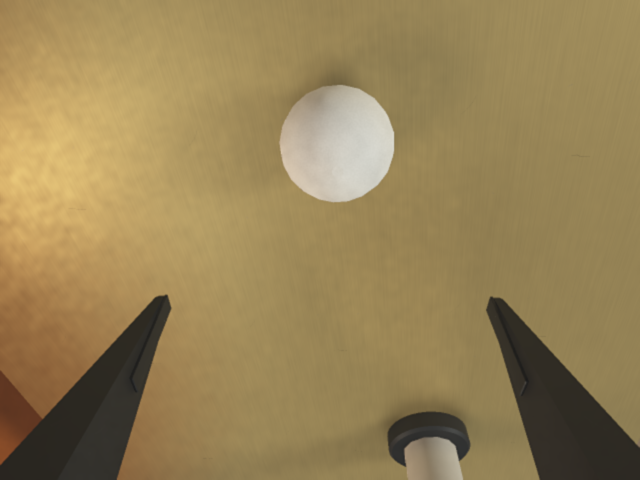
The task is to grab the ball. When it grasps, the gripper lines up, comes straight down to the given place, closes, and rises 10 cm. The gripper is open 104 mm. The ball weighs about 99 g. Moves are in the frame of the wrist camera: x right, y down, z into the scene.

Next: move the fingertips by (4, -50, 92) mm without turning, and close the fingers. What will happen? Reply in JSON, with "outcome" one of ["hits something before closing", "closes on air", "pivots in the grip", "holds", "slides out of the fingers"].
{"outcome": "closes on air"}

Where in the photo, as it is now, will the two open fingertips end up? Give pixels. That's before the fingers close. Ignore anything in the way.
(234, 184) and (430, 184)
